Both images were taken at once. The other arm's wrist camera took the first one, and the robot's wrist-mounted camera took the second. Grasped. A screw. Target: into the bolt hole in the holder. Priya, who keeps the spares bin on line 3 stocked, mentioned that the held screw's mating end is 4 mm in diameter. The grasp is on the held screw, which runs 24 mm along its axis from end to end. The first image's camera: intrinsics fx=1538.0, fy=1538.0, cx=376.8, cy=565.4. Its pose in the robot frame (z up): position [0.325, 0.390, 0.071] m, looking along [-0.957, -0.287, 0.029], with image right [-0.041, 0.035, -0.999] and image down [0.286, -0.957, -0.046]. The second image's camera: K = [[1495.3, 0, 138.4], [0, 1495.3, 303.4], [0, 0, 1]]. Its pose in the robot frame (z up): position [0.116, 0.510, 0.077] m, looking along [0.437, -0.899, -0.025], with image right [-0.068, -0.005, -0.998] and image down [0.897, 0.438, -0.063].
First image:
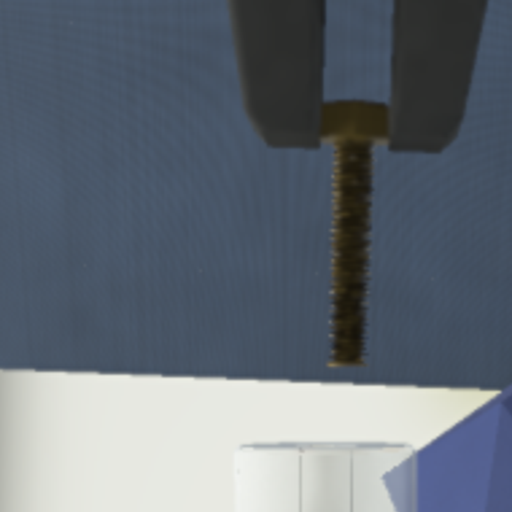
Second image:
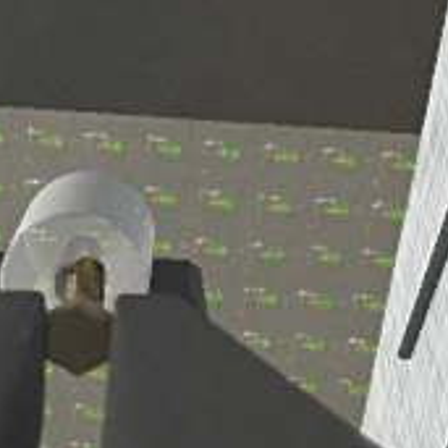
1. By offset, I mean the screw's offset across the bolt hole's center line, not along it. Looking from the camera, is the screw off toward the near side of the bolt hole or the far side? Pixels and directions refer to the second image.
Near side

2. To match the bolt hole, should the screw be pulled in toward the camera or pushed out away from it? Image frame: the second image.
Pushed out

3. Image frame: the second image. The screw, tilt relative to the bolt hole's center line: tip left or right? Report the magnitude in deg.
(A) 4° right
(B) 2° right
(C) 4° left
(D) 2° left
D

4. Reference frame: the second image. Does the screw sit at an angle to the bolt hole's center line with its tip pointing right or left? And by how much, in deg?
left, 2°

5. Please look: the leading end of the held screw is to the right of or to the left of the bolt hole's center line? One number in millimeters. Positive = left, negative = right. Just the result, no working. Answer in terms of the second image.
-1.1

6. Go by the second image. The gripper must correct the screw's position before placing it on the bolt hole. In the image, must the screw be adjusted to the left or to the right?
To the left
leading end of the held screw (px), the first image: (347, 366)
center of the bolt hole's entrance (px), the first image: (325, 445)
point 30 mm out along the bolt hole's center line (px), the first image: (323, 106)
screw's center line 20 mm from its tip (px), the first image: (354, 145)
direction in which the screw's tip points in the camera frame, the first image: [-0.03, 0.99, 0.12]
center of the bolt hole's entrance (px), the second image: (73, 286)
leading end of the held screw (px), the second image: (87, 273)
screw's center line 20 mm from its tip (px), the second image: (80, 329)
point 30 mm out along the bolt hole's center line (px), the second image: (47, 373)
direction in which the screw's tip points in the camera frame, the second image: [0.00, -0.28, 0.96]
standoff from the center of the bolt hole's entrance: 7.2 mm
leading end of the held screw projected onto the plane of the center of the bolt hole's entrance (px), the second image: (92, 256)
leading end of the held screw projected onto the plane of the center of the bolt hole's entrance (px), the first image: (348, 443)

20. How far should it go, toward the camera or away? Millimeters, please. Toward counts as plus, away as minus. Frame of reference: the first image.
+3.4 mm

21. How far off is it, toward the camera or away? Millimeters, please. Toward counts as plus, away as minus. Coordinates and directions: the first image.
-3.4 mm
